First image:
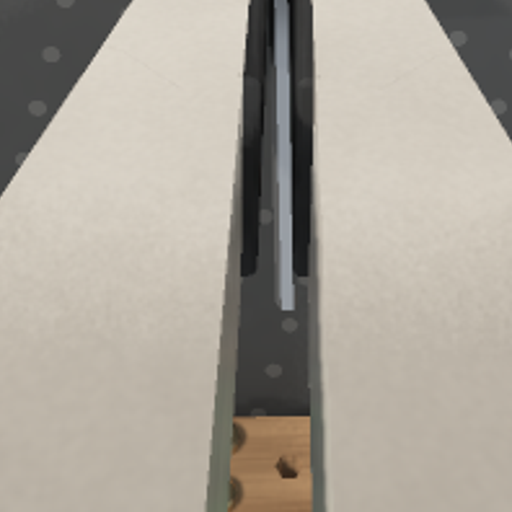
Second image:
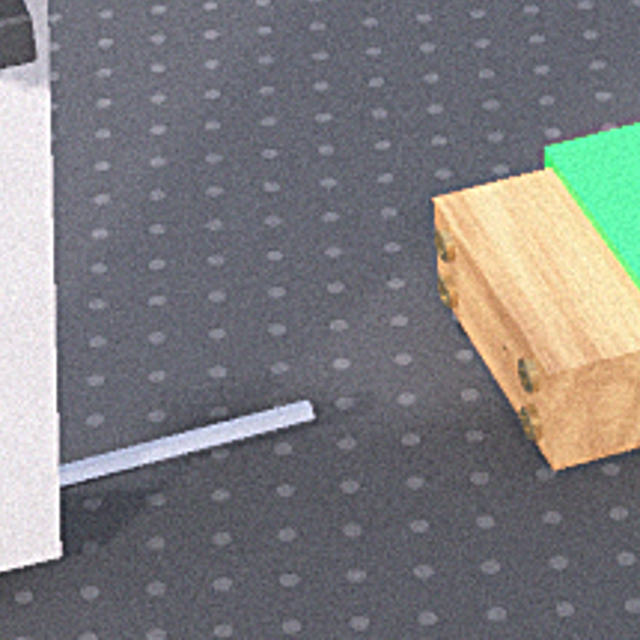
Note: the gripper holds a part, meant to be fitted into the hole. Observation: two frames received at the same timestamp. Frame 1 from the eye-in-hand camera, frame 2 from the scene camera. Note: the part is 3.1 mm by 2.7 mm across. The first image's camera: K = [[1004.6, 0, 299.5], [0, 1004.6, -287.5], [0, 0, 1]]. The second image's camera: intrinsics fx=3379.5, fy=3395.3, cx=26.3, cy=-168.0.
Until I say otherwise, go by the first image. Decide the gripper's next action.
It's lined up and straight, so slide it straight in.
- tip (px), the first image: (287, 303)
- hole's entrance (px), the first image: (289, 465)
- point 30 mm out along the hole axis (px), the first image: (285, 289)
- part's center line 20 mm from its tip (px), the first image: (284, 174)
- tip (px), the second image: (311, 411)
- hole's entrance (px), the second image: (508, 358)
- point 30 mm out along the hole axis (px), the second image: (294, 415)
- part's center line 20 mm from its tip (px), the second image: (166, 449)
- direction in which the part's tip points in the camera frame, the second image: [0.96, -0.22, 0.17]
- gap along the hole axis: 28 mm
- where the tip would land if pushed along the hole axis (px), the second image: (507, 358)
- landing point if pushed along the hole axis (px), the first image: (290, 464)
